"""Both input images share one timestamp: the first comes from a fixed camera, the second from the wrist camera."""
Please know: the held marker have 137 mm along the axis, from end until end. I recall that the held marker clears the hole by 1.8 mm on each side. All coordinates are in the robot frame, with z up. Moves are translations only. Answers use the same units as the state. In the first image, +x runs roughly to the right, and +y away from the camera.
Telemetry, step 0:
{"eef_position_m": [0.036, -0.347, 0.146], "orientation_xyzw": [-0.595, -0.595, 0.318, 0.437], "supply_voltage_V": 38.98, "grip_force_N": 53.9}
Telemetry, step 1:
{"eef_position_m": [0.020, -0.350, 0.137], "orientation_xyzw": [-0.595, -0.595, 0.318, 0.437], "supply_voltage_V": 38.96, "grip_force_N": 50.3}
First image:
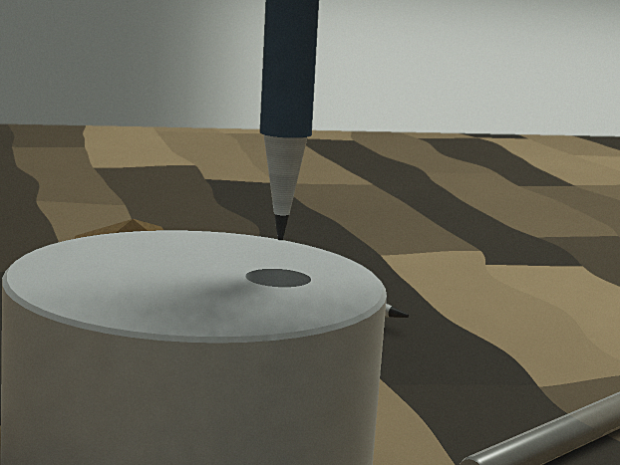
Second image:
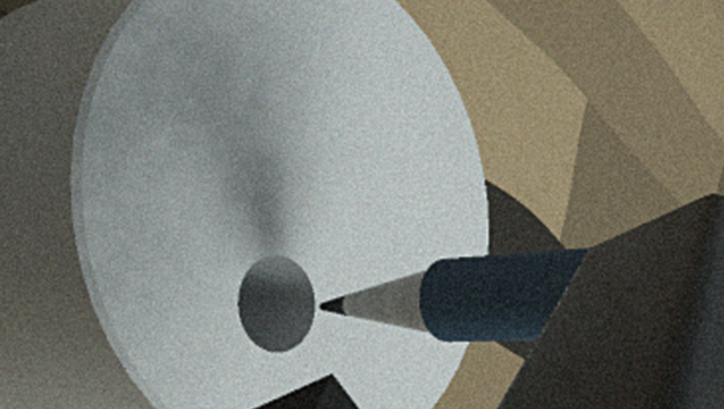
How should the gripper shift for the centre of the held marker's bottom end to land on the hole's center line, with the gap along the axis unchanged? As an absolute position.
[0.020, -0.351, 0.137]
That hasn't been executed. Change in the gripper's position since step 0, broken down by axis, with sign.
[-0.016, -0.003, -0.009]
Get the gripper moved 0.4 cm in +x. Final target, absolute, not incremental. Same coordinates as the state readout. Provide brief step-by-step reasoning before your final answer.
Now at [0.020, -0.350, 0.137]
Move by [0.004, 0.000, 0.000]
x: 0.020 + 0.004 = 0.024
y: -0.350 + 0.000 = -0.350
z: 0.137 + 0.000 = 0.137
=> [0.024, -0.350, 0.137]
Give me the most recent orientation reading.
[-0.595, -0.595, 0.318, 0.437]
